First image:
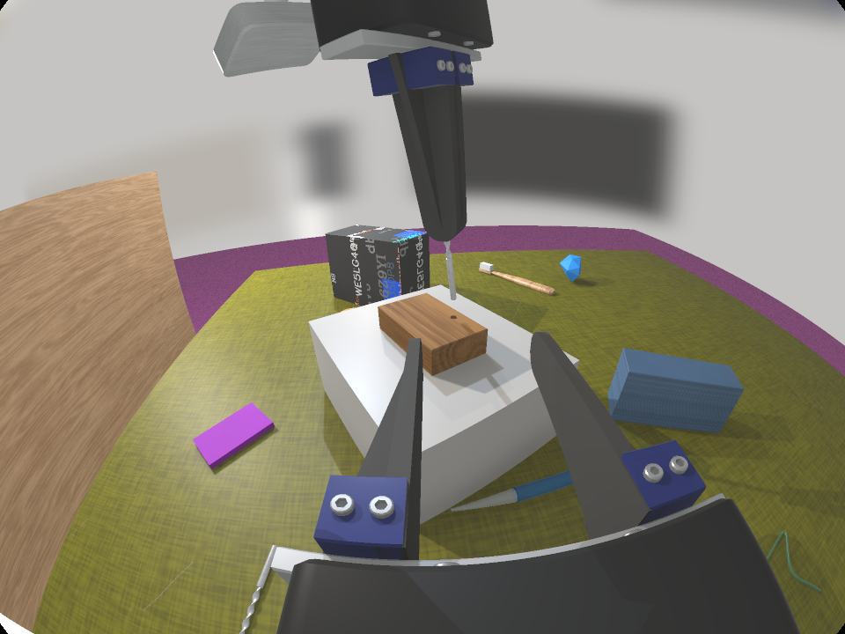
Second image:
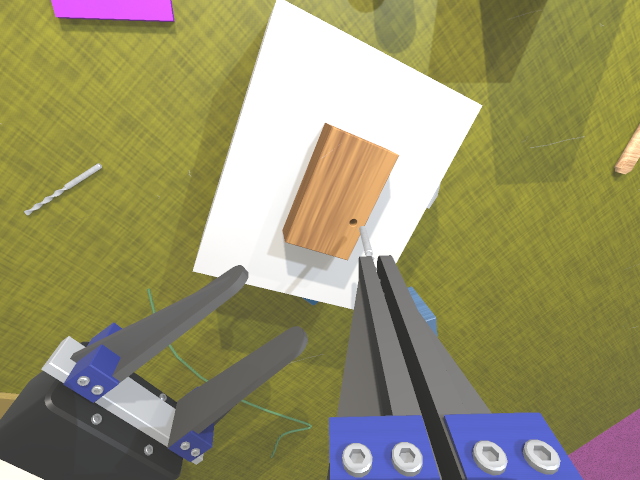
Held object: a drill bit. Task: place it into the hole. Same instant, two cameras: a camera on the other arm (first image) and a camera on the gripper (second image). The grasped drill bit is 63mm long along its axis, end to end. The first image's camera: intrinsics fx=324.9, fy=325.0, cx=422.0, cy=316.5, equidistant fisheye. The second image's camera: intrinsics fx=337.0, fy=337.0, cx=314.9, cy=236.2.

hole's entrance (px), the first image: [454, 317]
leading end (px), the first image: [453, 299]
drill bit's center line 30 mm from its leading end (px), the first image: [448, 254]
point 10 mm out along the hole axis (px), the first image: [454, 302]
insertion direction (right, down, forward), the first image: [0.03, 0.89, 0.46]
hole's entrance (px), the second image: [353, 222]
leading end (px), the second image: [362, 228]
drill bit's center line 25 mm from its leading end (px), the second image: [368, 250]
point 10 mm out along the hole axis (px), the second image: [358, 230]
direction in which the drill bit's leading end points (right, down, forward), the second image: [0.02, -0.43, 0.90]
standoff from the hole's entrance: 11 mm
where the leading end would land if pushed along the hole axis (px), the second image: [356, 220]
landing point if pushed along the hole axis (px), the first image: [453, 315]

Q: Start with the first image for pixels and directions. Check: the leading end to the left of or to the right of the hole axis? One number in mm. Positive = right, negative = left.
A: 0

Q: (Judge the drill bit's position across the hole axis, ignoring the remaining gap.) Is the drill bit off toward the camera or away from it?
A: away

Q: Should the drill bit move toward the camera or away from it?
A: toward

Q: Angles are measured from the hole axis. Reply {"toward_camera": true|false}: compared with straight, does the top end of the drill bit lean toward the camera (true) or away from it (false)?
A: {"toward_camera": true}

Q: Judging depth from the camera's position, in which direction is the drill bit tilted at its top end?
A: Toward the camera's position

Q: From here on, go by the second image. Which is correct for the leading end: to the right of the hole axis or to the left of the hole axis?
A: right

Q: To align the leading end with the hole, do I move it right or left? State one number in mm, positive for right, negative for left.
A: -2
